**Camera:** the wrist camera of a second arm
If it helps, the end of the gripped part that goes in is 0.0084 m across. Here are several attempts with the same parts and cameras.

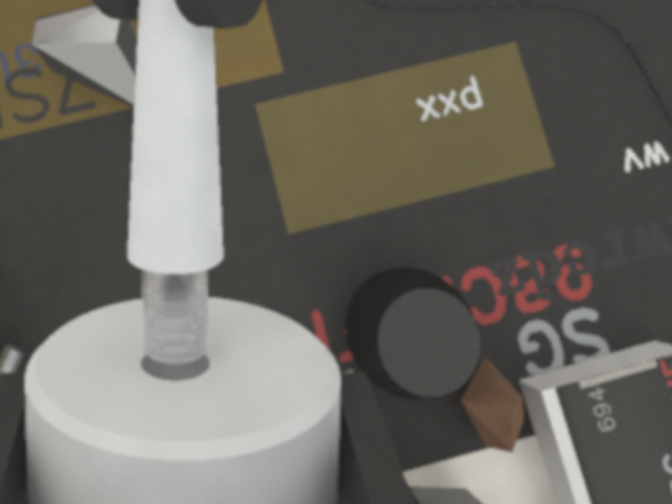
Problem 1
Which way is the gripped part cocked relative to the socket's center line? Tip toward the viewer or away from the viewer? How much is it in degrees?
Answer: 0.0 degrees

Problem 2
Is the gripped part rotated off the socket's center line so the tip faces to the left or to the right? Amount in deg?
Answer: 0.0 degrees

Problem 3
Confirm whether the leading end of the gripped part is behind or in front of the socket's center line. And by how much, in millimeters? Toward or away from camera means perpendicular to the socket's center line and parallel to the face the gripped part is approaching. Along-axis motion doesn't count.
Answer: 0.0 mm

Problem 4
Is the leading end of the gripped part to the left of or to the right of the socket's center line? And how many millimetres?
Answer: 0.0 mm

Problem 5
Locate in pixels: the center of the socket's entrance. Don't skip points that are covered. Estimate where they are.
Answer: (175, 363)

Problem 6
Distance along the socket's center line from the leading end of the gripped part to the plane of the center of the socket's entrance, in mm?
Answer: 2.0 mm

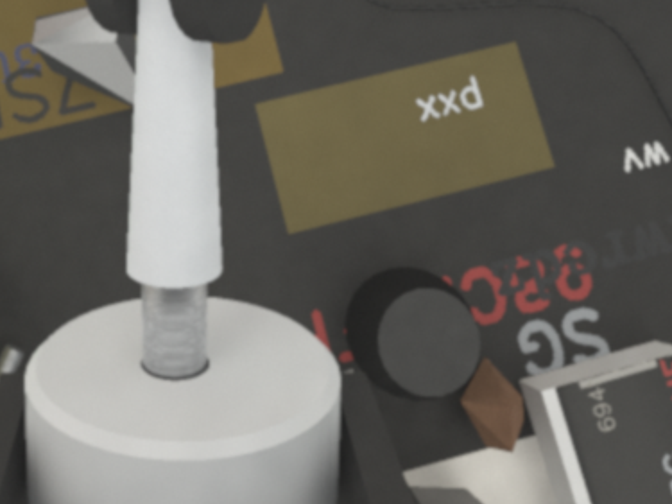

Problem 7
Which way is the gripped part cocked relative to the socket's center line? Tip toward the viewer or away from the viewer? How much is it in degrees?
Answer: 0.0 degrees

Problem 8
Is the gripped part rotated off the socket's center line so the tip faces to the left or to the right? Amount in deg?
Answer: 0.0 degrees

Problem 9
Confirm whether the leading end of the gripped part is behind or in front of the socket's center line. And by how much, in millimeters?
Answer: 0.1 mm behind

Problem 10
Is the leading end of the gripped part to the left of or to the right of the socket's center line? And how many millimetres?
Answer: 0.1 mm left

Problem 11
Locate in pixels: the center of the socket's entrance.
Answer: (175, 363)

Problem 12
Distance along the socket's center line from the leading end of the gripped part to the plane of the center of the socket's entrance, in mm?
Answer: 0.2 mm

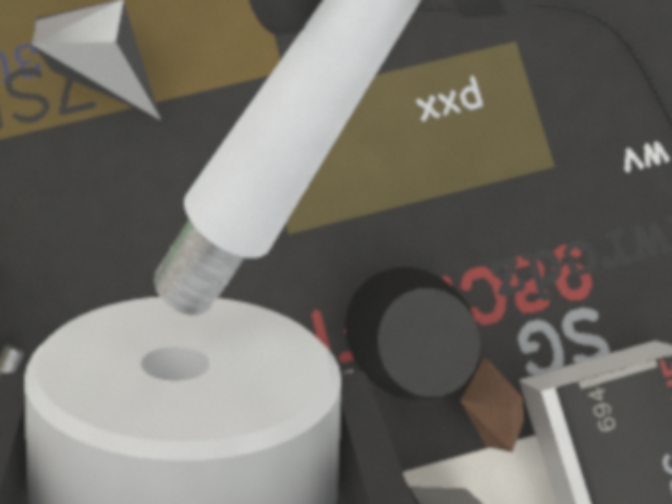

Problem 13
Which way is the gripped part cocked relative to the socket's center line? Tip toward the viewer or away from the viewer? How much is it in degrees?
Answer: 18.1 degrees away

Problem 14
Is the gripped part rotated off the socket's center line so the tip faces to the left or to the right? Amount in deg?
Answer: 27.0 degrees left

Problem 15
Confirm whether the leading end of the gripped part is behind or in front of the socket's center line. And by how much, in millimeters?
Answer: 1.2 mm behind

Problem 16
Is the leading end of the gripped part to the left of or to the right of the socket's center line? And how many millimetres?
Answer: 0.8 mm right

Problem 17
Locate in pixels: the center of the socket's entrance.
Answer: (175, 363)

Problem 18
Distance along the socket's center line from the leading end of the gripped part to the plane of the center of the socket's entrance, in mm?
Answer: 9.2 mm

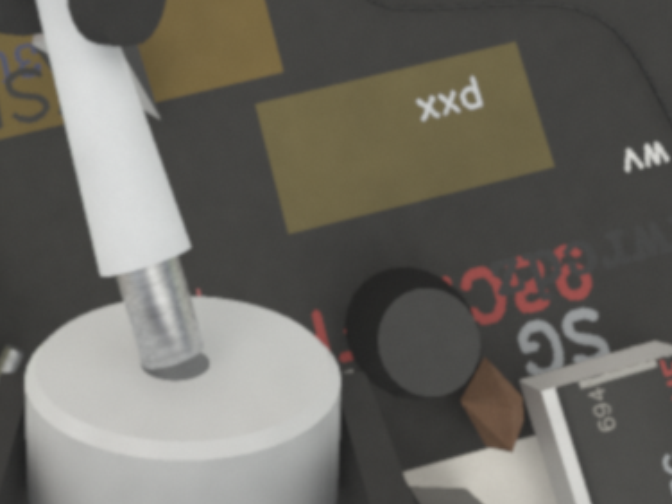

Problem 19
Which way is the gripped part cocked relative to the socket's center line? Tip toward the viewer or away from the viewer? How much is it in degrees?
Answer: 13.4 degrees toward

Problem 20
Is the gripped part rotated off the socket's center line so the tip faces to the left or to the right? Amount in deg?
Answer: 16.9 degrees right

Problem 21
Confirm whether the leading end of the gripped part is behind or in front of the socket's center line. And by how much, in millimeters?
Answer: 1.4 mm in front

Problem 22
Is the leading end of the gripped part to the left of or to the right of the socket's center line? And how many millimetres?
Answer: 0.2 mm left

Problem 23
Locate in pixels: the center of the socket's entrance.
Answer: (175, 363)

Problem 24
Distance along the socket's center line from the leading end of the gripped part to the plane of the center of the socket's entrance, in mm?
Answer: 1.6 mm

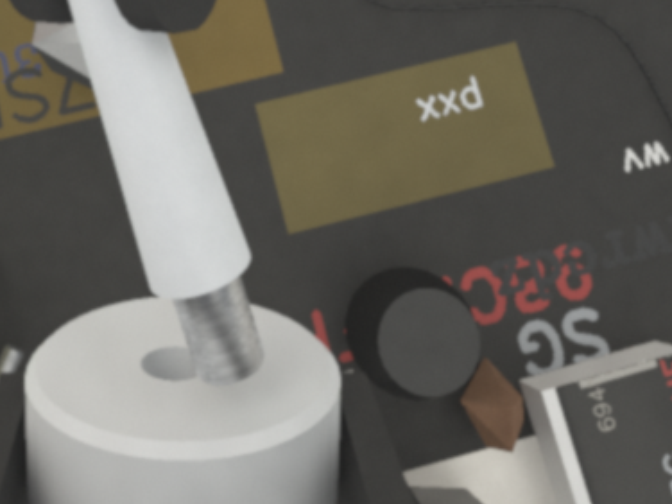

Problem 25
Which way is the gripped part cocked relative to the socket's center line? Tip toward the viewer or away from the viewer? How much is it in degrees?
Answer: 4.2 degrees away

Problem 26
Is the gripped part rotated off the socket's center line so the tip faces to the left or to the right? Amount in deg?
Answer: 17.4 degrees right

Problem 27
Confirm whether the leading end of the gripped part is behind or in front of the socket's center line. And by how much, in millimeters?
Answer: 9.6 mm in front

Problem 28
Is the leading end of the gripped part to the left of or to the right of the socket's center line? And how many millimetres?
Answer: 7.0 mm right

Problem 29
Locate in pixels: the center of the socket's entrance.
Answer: (175, 363)

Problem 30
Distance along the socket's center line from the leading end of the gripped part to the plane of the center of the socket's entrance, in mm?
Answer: 4.9 mm

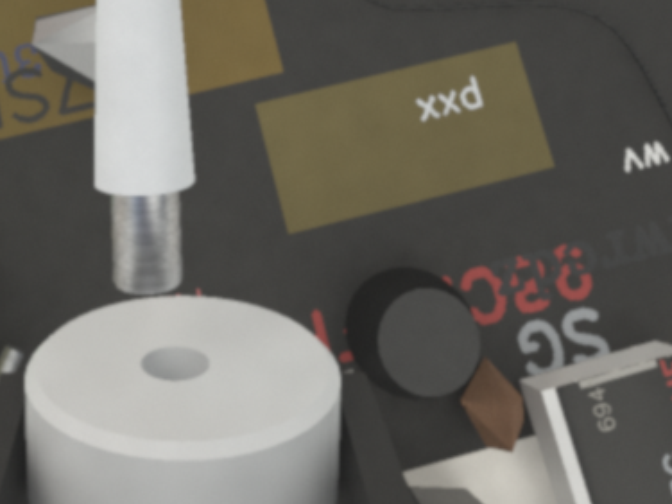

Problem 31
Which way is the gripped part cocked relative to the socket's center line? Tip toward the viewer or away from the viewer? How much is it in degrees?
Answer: 1.6 degrees toward

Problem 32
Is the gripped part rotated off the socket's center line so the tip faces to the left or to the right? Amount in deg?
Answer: 1.9 degrees right

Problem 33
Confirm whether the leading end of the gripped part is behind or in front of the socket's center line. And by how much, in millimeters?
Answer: 4.2 mm in front

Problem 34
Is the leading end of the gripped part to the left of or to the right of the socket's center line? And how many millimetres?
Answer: 3.4 mm left

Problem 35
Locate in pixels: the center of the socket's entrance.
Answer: (175, 363)

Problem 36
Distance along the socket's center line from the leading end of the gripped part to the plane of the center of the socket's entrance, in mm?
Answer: 12.8 mm

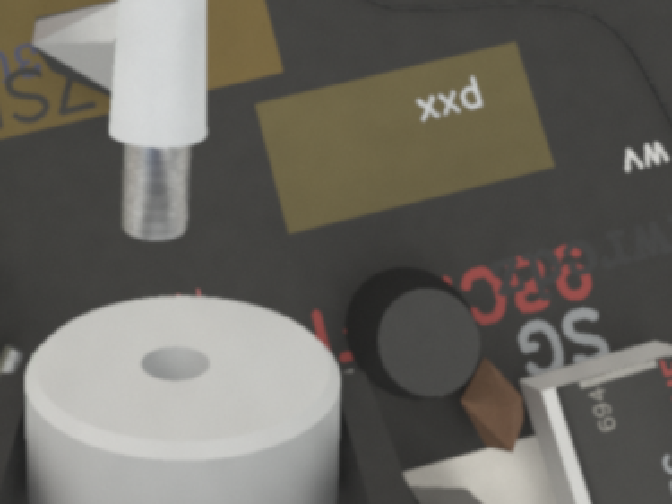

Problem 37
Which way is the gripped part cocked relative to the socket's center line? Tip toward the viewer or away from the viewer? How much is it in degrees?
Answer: 3.7 degrees away

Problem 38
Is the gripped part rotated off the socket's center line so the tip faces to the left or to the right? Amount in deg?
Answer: 2.1 degrees left

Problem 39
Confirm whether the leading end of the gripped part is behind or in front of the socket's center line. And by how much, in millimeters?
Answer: 0.0 mm

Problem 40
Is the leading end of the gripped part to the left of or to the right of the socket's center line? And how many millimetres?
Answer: 2.7 mm left

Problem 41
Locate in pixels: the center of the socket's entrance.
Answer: (175, 363)

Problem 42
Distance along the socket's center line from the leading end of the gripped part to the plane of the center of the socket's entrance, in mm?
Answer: 18.3 mm

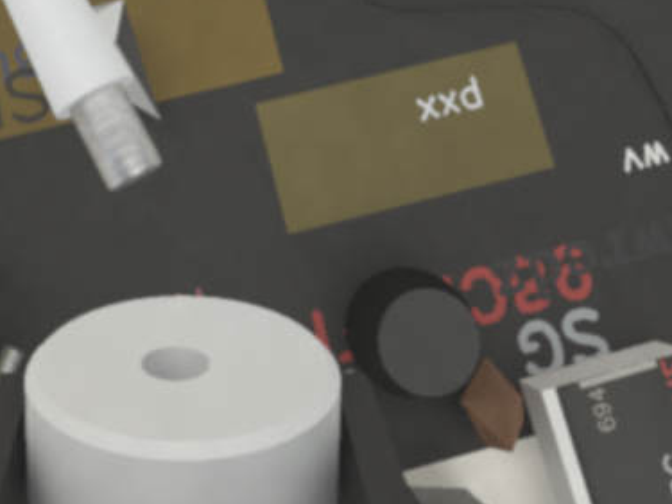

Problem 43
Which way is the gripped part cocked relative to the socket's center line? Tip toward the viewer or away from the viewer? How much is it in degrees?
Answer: 21.6 degrees toward

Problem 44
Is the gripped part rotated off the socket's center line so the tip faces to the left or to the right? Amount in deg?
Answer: 27.8 degrees right

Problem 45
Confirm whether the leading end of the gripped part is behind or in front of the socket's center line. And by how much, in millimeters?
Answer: 10.0 mm behind

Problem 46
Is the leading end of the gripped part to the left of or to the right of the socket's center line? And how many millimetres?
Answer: 5.1 mm left

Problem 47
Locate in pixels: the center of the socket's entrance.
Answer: (175, 363)

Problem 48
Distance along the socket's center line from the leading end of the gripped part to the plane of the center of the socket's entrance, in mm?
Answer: 21.9 mm
